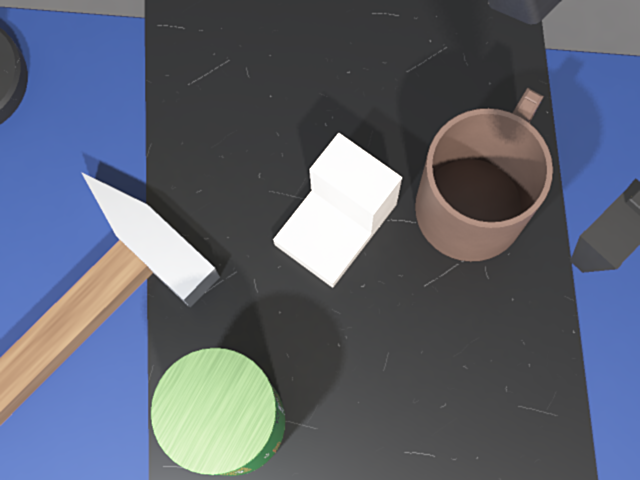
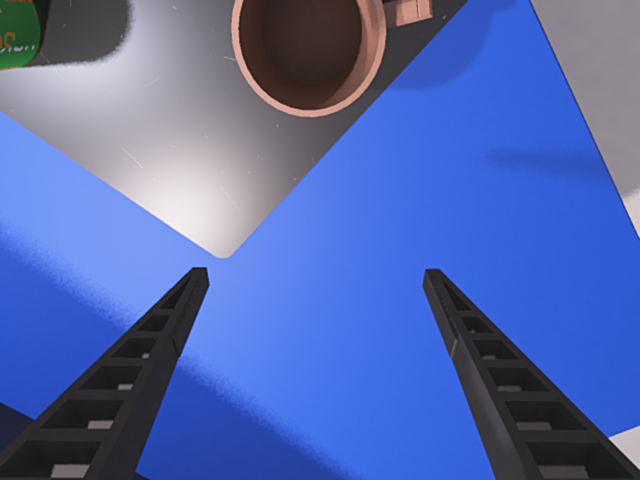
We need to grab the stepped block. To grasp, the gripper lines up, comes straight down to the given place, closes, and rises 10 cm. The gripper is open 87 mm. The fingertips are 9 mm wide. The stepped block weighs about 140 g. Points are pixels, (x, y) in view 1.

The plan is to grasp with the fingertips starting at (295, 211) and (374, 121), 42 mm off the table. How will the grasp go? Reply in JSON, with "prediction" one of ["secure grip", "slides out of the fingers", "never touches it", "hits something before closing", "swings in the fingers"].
{"prediction": "secure grip"}
